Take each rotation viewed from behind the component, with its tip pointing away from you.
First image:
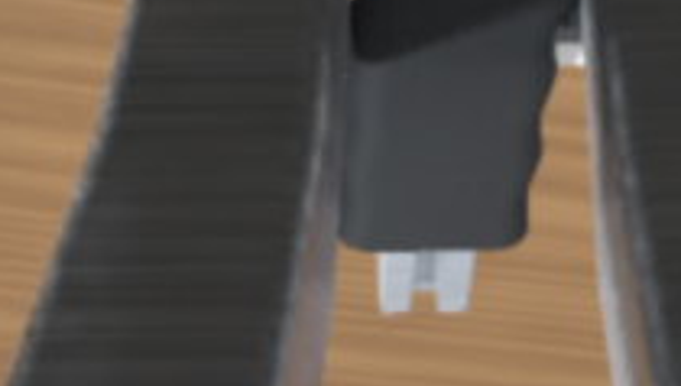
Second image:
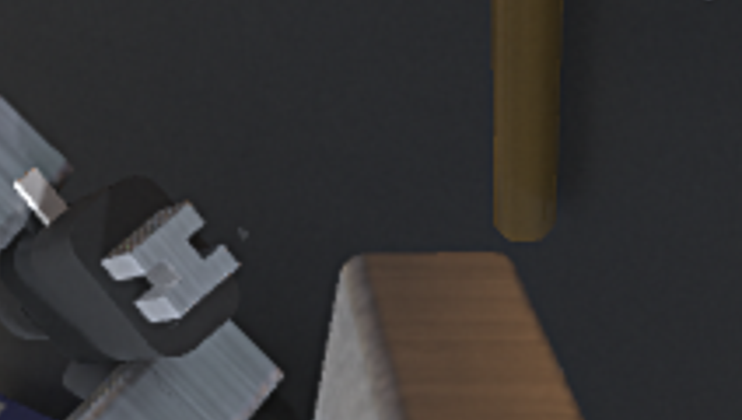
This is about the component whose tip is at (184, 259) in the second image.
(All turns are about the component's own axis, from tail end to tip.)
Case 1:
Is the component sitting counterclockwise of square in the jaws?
Yes
